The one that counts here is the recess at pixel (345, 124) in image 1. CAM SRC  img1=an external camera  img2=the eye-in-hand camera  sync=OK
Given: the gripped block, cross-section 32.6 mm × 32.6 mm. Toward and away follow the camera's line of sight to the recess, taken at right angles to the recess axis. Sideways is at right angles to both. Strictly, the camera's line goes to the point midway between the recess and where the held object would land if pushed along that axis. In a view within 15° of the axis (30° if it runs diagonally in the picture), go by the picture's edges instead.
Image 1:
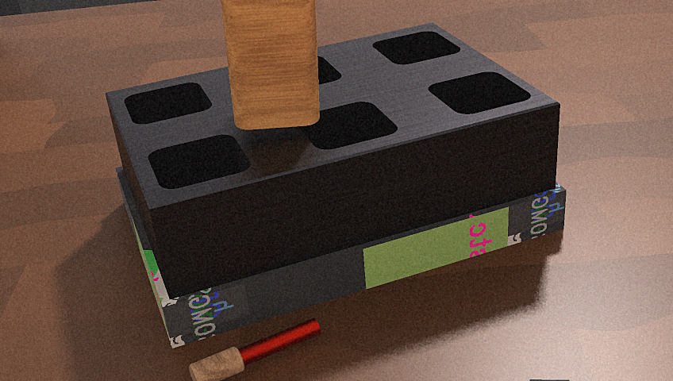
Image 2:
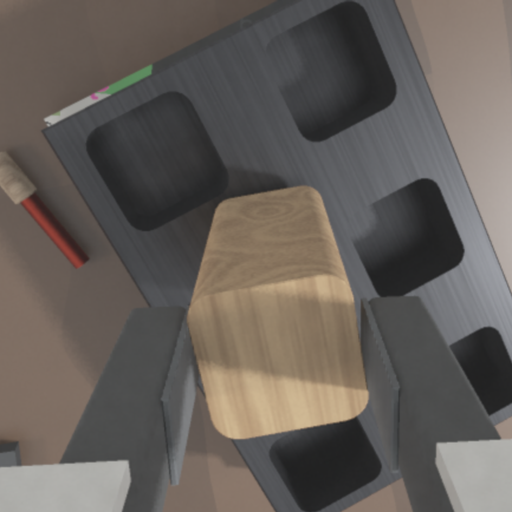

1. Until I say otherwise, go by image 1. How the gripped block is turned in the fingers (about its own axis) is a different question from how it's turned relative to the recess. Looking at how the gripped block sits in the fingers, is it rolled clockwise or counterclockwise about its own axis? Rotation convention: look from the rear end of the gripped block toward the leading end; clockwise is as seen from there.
counterclockwise
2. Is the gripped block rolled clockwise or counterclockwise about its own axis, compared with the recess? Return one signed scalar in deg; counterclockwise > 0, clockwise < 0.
-15.8
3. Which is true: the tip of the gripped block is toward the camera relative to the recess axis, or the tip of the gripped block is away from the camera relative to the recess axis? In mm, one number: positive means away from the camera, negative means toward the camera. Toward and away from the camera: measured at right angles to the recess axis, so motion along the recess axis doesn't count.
11.8
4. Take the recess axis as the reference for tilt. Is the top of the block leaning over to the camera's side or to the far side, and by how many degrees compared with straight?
To the camera's side, 8.9 degrees.
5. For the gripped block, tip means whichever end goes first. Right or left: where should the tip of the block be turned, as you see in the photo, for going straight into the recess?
right
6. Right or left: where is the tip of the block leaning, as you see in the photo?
left
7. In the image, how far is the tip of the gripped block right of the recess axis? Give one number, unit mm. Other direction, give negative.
-25.9
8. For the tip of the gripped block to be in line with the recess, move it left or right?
right
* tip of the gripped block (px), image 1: [276, 104]
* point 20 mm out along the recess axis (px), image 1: [341, 76]
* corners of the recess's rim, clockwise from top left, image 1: [290, 117], [368, 99], [403, 131], [319, 152]
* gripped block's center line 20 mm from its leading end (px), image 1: [272, 60]
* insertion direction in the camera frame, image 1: [0.08, 0.86, 0.50]
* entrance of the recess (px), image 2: [250, 324]
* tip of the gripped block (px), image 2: [275, 244]
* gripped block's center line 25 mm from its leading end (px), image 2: [276, 270]
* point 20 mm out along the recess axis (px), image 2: [258, 346]
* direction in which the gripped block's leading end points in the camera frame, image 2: [-0.07, -0.36, 0.93]
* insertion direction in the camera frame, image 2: [-0.21, -0.28, 0.94]
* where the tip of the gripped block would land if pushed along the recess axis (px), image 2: [272, 240]
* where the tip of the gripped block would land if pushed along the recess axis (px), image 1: [277, 118]
